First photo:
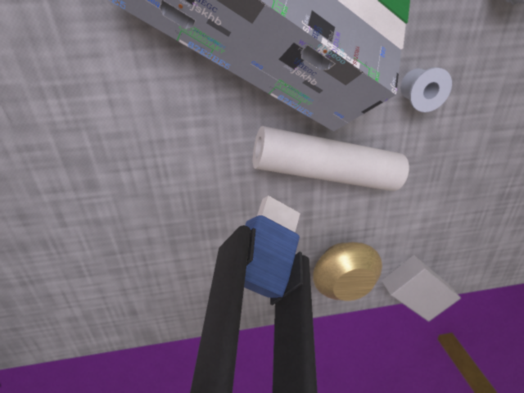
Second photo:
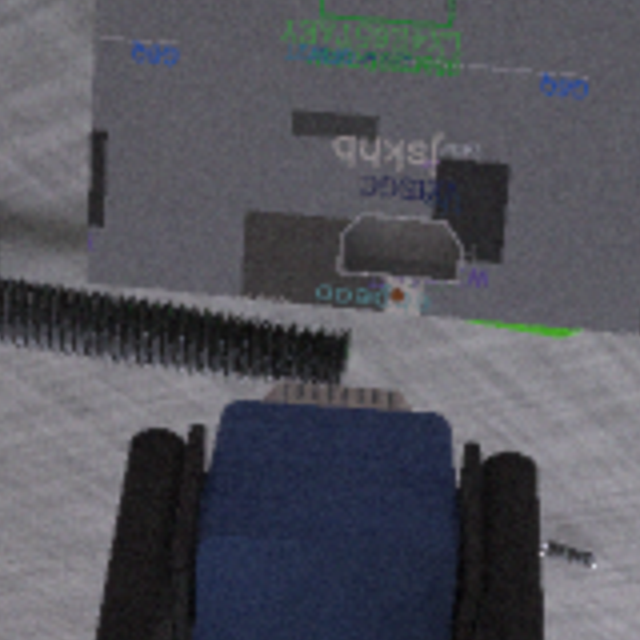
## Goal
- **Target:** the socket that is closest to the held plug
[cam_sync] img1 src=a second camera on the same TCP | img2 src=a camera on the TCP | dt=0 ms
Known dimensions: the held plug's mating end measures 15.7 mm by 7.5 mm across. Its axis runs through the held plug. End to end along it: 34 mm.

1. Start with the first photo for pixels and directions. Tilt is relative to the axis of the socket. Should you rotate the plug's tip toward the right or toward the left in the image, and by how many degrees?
Toward the left, 3°
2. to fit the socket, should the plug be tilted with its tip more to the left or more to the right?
left
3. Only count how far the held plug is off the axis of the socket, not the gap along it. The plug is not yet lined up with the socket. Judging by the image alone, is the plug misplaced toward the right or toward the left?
Toward the left
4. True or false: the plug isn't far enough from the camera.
False
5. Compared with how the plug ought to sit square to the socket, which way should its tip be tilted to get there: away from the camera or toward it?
Toward it
